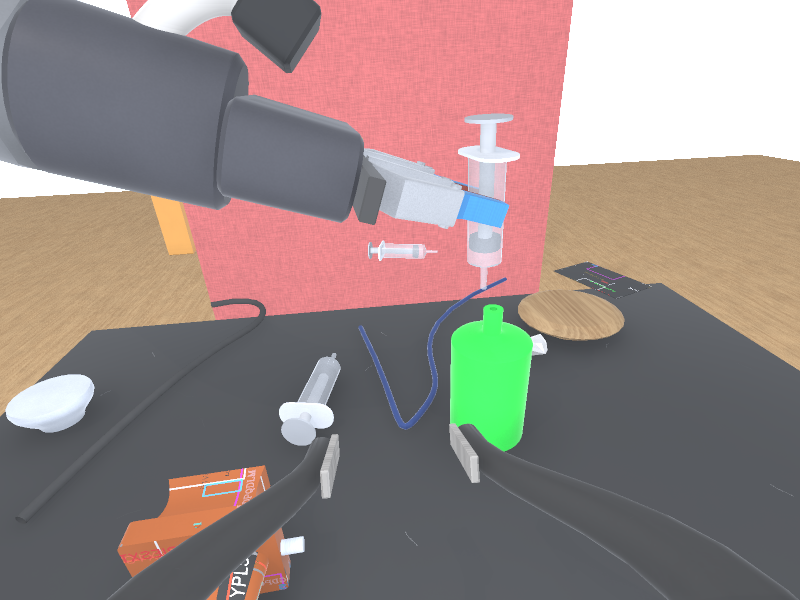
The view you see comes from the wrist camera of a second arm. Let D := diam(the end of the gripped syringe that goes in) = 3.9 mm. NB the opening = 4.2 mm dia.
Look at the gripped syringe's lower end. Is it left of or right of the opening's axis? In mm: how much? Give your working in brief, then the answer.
Bottom at (483, 288), opening at (493, 308)
Gap along the axis ≈ 10.6 mm
Pushed straight in, it lands at (482, 305)
Its miss has a component of 11.1 px left
Scale that way ≈ 1.82 px/mm
Offset = 11.1 / 1.82 = 6.1 mm
=> Left, 6.1 mm
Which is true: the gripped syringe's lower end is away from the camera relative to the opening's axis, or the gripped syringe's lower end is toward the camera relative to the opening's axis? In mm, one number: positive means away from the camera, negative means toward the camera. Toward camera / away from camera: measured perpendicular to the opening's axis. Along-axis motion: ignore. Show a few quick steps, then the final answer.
Bottom at (483, 288), opening at (493, 308)
Gap along the axis ≈ 10.6 mm
Pushed straight in, it lands at (482, 305)
Its miss has a component of 2.8 px away from the camera
Scale that way ≈ 0.82 px/mm
Offset = 2.8 / 0.82 = 3.4 mm
=> 3.4
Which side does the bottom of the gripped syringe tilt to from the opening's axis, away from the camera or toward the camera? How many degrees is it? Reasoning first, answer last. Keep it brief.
Bottom at (483, 288)
50 mm back along its center line: (486, 198)
If it were straight, that would be at (488, 196)
The difference has a component of 1.2 px toward the camera
At about 0.48 px/mm, that's 1.2 / 0.48 = 2.5 mm
Its top leans asin(2.5 / 50) = 3° that way, so its bottom points away from the camera
=> Away, 3°
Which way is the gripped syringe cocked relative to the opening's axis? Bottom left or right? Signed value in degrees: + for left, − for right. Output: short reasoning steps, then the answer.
Bottom at (483, 288)
50 mm back along its center line: (486, 198)
If it were straight, that would be at (488, 196)
The difference has a component of 1.9 px left
At about 2.05 px/mm, that's 1.9 / 2.05 = 0.9 mm
Its top leans asin(0.9 / 50) = 1° that way, so its bottom points right
=> -1
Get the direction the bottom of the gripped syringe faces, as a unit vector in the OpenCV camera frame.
[0.06, 0.86, 0.51]
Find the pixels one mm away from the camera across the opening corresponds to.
0.8
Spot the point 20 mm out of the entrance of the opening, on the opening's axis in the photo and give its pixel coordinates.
(495, 275)
